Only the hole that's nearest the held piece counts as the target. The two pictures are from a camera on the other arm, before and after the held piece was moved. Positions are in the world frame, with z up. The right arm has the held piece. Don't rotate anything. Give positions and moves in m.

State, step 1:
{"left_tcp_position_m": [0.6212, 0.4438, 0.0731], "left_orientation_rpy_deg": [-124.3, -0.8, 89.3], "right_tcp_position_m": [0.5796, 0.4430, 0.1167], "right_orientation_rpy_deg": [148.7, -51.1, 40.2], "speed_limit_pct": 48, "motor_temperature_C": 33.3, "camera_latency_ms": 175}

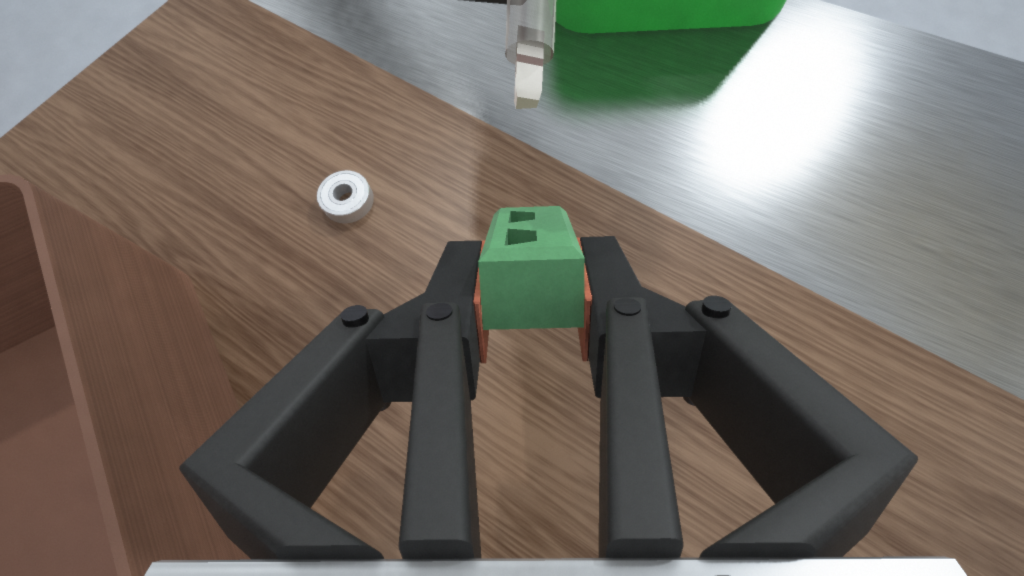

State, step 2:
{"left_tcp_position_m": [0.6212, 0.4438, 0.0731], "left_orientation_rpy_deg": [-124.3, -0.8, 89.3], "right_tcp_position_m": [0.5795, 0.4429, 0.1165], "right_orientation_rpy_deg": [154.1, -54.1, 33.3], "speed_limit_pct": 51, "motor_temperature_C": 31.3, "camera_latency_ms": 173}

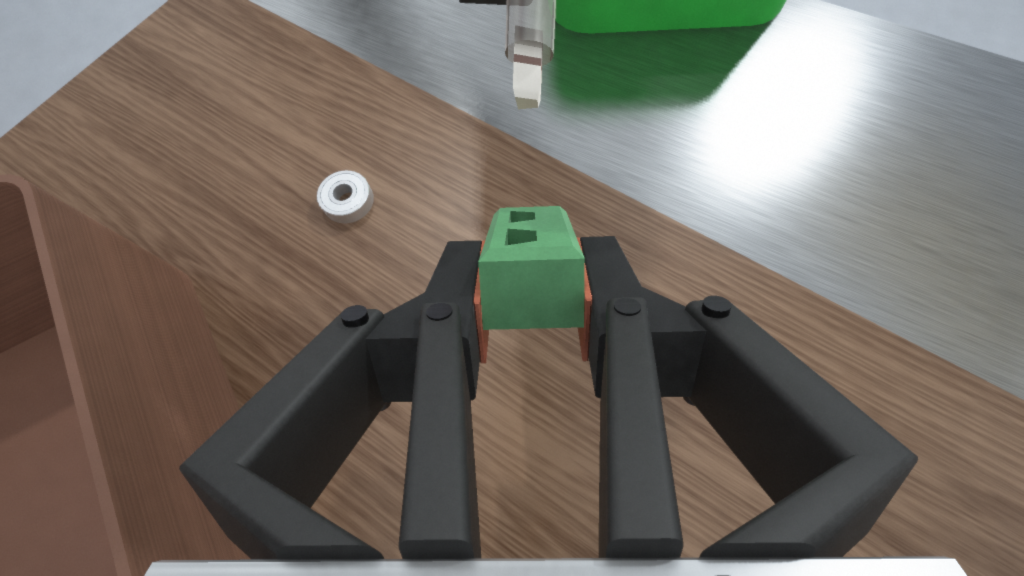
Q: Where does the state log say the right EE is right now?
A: [0.5795, 0.4429, 0.1165]
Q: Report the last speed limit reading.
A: 51%
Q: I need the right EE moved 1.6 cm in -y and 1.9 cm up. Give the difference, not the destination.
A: [0.0000, -0.0160, 0.0190]
